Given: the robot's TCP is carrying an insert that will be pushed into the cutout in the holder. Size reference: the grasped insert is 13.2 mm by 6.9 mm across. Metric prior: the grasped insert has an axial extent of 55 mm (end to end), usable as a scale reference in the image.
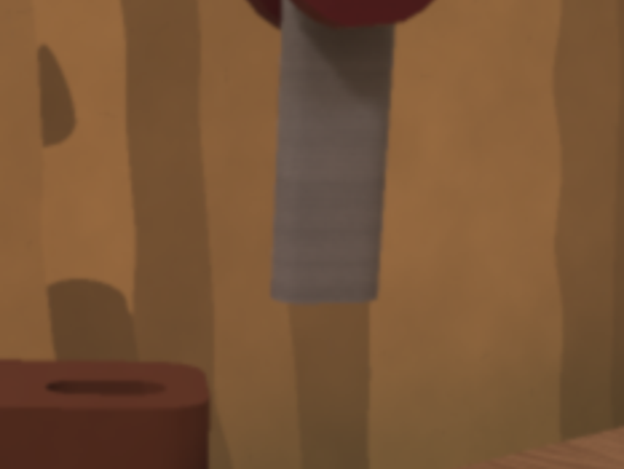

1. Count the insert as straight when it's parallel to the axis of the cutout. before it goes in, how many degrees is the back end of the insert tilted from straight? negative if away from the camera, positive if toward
+5°
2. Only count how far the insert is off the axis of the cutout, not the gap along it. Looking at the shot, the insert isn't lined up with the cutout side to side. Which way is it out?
Right
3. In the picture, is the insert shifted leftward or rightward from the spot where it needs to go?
It's shifted rightward.
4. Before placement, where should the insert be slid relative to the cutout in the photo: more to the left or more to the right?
It should be slid more to the left.
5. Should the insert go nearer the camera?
Yes
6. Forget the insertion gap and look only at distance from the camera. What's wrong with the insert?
Too far from the camera.
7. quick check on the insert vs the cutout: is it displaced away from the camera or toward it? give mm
away from the camera, 9.1 mm
